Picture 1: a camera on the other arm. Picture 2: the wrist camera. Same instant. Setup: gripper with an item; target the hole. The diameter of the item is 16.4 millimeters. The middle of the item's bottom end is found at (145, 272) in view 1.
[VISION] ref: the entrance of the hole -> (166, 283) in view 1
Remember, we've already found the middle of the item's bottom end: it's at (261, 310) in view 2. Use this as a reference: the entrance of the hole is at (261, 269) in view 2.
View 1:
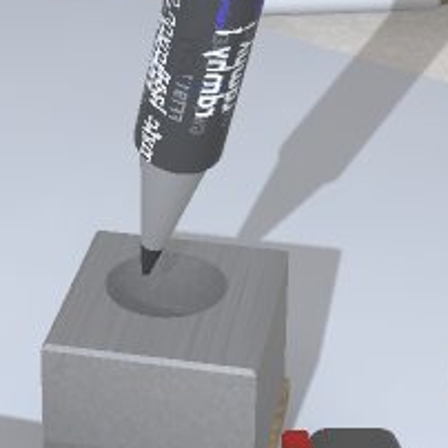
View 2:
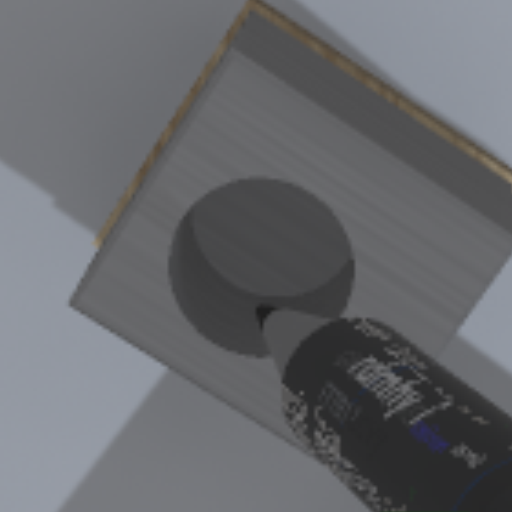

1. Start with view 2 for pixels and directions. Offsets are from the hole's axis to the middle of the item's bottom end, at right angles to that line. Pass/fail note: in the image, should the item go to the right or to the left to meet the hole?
To the left

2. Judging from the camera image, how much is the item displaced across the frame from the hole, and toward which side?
1.4 mm toward the right

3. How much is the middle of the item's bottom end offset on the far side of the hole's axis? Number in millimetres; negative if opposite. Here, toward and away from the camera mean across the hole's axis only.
4.2

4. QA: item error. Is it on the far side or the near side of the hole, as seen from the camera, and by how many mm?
Far side, 4.2 mm

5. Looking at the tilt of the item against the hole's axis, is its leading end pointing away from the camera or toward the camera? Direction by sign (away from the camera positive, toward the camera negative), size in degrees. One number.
7.9

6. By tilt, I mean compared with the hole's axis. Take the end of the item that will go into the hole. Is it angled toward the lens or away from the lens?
Away from the lens

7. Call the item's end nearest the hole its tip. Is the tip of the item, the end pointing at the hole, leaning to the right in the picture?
No

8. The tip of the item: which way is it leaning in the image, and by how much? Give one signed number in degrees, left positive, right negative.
18.8°
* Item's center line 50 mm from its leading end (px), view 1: (191, 88)
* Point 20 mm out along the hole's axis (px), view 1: (166, 194)
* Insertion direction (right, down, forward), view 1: [0.01, 0.92, 0.39]
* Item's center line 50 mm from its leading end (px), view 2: (389, 421)
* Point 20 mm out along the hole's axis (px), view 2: (248, 314)
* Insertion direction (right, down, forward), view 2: [0.00, -0.36, 0.93]
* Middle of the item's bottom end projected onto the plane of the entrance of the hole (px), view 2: (263, 302)
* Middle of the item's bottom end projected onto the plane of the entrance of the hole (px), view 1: (145, 288)
